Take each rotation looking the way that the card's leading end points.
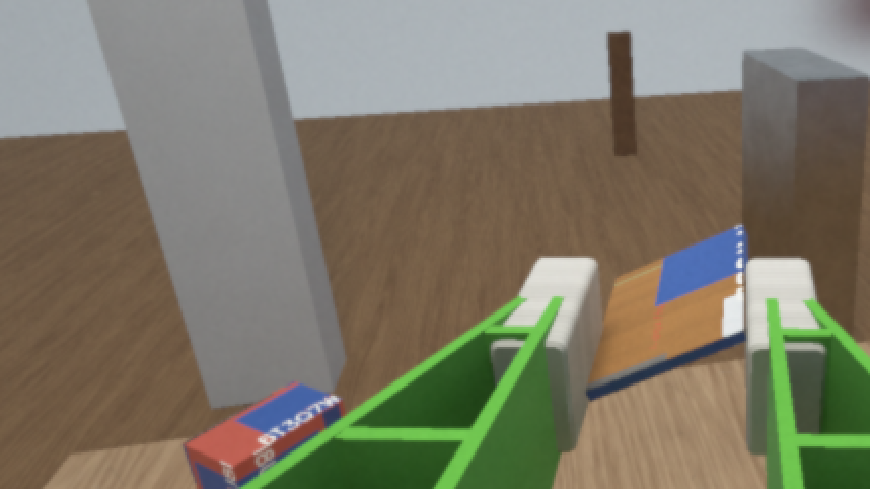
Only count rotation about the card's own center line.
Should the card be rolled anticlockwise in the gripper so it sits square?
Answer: No
